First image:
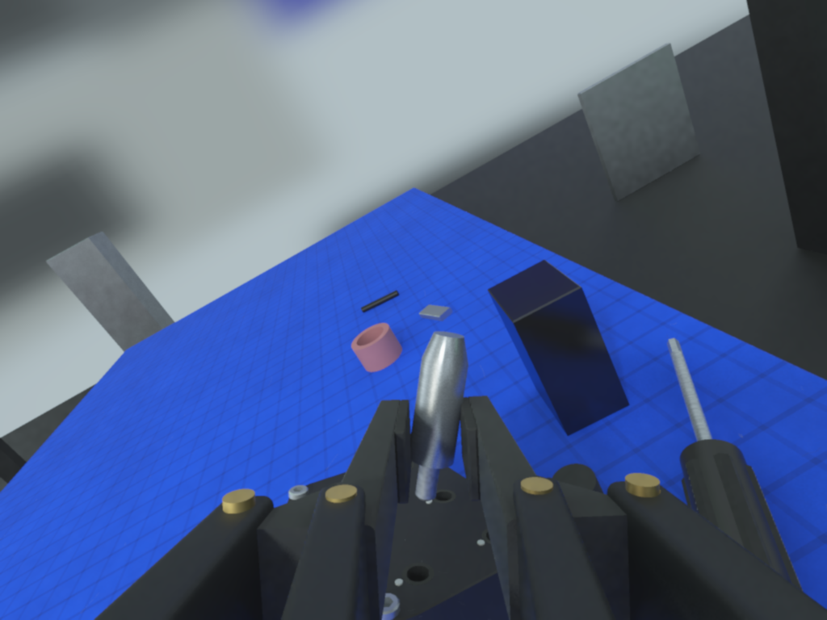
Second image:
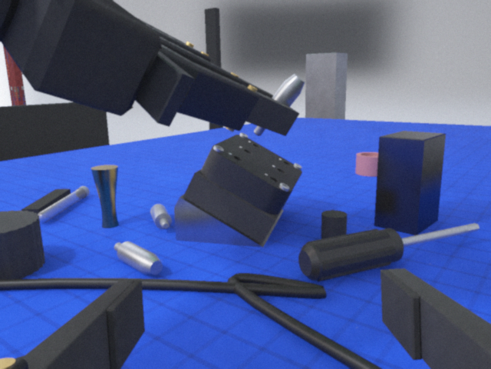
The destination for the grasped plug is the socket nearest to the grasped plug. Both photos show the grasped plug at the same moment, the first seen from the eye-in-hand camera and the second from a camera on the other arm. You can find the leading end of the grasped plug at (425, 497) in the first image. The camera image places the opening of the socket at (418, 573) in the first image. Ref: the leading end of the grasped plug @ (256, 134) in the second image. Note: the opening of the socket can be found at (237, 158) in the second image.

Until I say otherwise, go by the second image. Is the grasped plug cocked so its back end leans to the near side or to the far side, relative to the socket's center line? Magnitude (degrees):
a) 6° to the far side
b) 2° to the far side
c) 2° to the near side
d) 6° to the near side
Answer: d
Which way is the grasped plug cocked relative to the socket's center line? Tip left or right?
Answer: left
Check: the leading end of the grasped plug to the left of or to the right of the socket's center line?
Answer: right
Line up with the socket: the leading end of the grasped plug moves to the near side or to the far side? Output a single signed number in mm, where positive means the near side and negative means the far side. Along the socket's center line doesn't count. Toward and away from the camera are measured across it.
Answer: 0
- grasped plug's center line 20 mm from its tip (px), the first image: (435, 425)
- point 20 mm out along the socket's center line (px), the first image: (413, 503)
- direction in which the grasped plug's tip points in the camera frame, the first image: [-0.14, 0.99, 0.09]
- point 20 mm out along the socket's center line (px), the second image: (251, 131)
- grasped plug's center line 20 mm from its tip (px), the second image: (275, 109)
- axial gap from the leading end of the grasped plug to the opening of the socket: 20 mm
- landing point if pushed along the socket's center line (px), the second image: (242, 161)
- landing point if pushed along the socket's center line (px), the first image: (429, 568)
